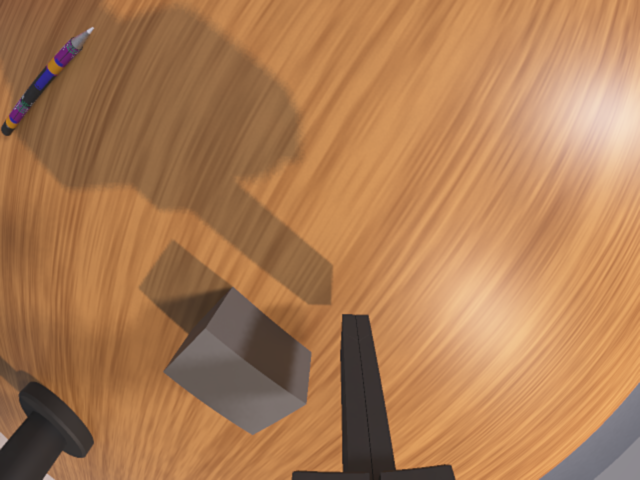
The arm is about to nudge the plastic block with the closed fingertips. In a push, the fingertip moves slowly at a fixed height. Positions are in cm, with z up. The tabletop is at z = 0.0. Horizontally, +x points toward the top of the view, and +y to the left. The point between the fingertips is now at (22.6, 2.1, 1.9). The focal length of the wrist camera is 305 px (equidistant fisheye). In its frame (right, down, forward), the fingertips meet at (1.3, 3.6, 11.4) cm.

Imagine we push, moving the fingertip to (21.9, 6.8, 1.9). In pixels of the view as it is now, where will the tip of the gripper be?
(238, 343)

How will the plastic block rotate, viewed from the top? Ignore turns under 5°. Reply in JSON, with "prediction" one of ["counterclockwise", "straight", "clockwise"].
{"prediction": "counterclockwise"}
